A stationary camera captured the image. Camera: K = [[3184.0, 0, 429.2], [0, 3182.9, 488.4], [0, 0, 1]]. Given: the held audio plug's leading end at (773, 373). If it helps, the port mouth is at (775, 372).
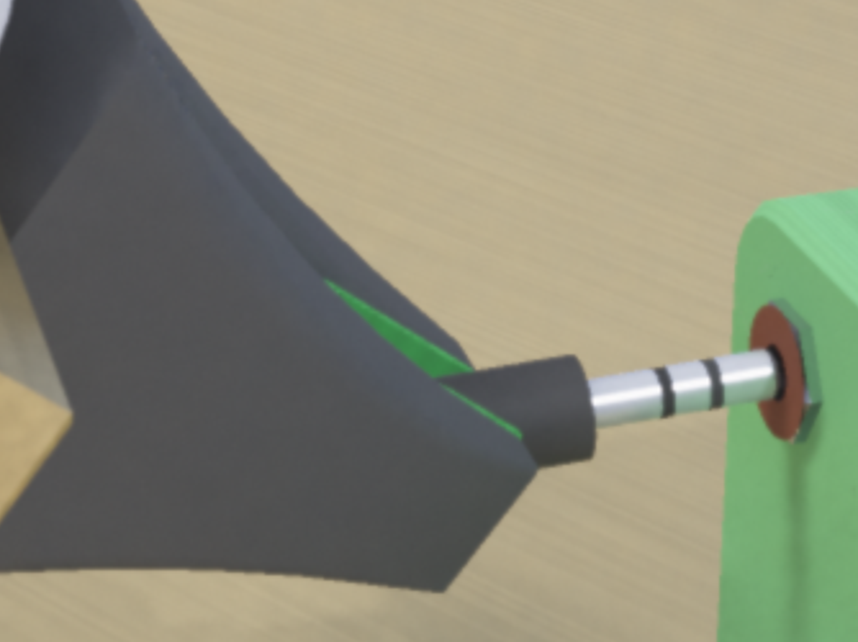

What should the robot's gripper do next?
Tilt the held audio plug's tail end 4° to the near side, pivoting on its tip. Then slide it straight in.
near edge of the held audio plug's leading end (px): (779, 372)
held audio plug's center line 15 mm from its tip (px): (566, 409)
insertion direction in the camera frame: [0.95, -0.14, 0.26]
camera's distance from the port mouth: 22.2 cm
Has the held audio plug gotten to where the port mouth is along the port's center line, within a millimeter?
yes
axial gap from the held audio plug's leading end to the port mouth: 0.0002 m
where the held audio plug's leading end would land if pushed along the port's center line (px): (776, 372)
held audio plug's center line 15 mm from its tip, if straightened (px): (568, 402)
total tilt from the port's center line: 4°
